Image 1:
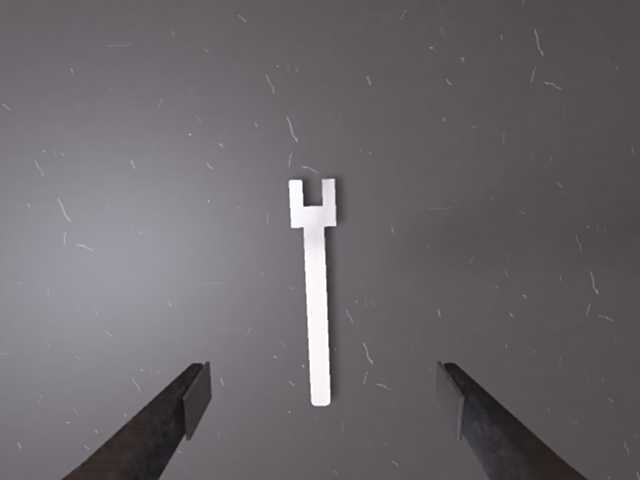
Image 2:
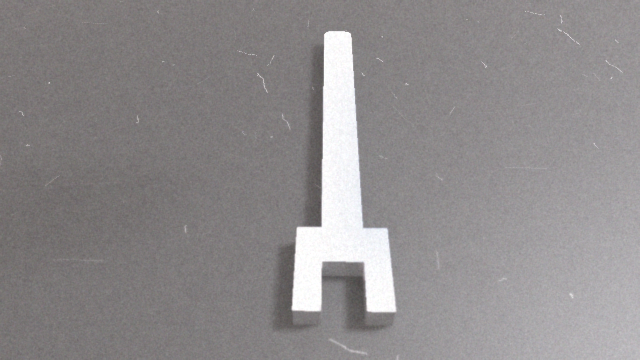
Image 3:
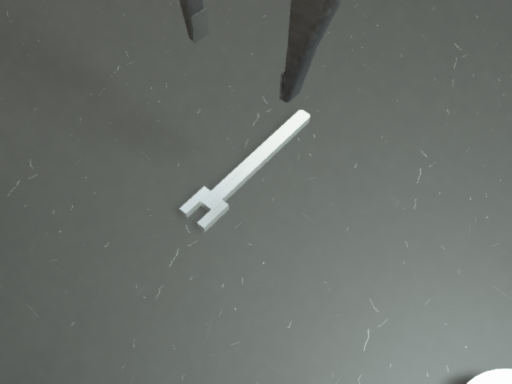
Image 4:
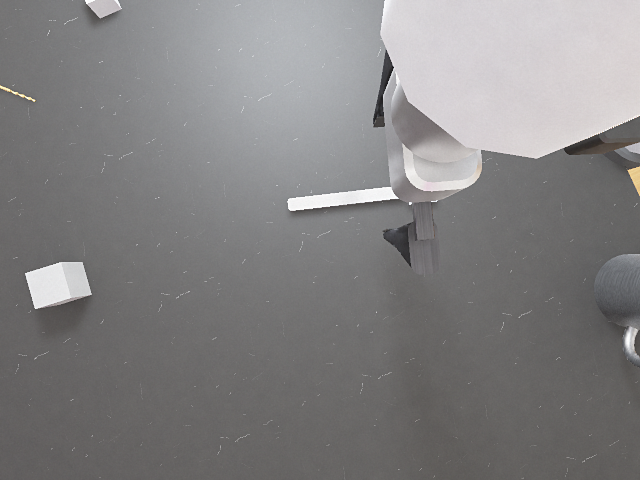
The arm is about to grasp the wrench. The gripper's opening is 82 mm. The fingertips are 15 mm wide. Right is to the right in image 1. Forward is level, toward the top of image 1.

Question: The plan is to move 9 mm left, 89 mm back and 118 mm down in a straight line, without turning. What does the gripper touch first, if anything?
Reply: Nothing
